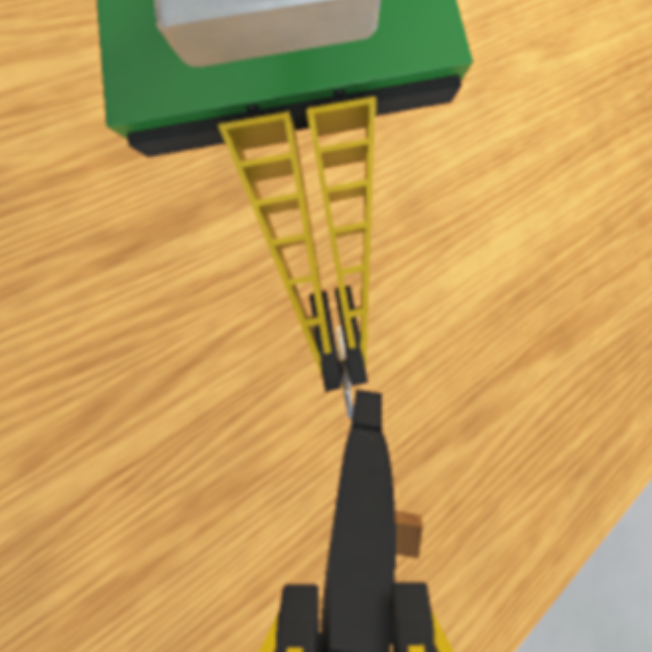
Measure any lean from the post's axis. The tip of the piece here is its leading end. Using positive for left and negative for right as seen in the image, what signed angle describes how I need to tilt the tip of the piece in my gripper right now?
6°
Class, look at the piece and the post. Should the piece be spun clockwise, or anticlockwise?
anticlockwise
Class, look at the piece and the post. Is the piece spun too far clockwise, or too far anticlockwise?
clockwise
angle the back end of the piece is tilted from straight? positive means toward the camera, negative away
-2°
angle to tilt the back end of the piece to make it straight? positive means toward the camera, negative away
+2°
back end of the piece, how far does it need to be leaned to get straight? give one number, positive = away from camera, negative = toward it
-2°
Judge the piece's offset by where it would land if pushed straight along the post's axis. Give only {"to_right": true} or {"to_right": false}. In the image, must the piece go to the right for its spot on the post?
{"to_right": false}
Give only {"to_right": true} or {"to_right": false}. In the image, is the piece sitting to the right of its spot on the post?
{"to_right": true}
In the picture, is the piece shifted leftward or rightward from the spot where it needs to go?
It's shifted rightward.
